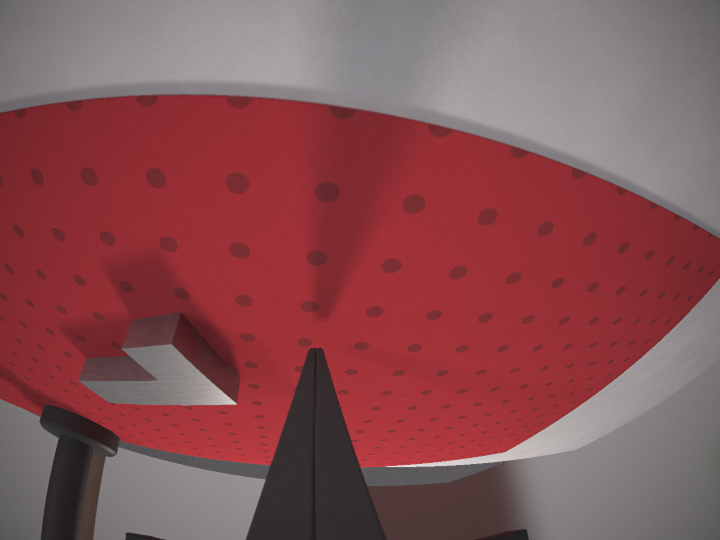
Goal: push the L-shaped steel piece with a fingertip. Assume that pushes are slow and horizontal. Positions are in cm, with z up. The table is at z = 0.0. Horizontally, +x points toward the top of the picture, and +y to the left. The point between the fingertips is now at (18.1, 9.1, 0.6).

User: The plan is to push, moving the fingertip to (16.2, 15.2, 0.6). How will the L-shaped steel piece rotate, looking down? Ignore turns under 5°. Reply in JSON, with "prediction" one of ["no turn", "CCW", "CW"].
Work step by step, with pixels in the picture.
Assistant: The push goes from (316, 351) to (187, 373).
In the picture, it goes mostly left.
The center of mass is at (154, 375).
The push's line passes through the center of mass.
Pushing left, through the center of mass, slides it with almost no turn.
Answer: {"prediction": "no turn"}
